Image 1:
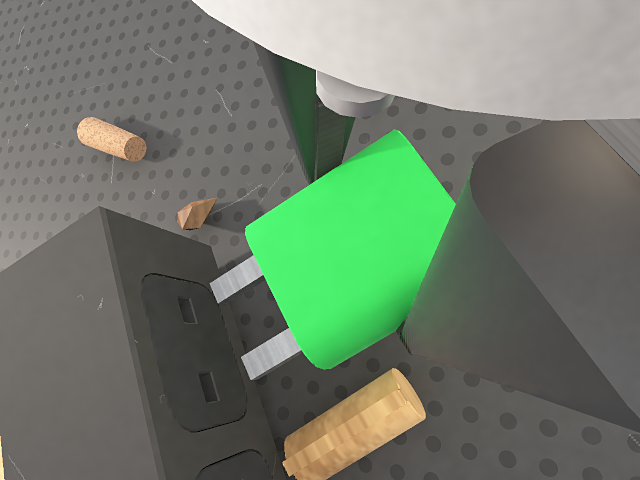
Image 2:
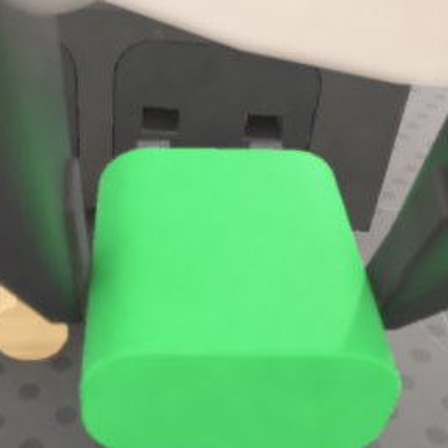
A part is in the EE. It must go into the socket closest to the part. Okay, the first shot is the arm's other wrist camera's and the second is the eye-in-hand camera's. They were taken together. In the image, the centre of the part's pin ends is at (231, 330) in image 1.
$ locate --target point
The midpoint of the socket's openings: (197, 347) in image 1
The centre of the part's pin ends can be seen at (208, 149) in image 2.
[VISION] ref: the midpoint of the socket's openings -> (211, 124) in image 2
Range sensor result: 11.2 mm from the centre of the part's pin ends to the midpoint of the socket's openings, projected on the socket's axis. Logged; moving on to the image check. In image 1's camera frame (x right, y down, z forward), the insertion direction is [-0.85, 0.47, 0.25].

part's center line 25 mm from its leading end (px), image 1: (310, 282)
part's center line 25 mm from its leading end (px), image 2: (217, 228)
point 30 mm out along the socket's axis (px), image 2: (207, 199)
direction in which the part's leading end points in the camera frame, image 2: [0.01, -0.70, 0.72]
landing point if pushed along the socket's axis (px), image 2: (210, 124)
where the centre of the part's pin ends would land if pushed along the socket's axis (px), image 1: (198, 348)
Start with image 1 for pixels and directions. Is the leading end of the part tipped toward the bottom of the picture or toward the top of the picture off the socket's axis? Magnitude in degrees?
4 deg down
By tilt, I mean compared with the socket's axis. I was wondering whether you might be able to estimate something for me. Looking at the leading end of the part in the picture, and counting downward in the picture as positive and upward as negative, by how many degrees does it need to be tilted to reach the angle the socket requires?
-4°
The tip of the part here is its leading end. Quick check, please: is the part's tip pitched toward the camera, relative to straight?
Yes
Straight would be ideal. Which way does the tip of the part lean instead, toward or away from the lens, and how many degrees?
Toward the lens, 6°
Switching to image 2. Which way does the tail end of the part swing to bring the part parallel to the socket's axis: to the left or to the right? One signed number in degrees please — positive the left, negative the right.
+5
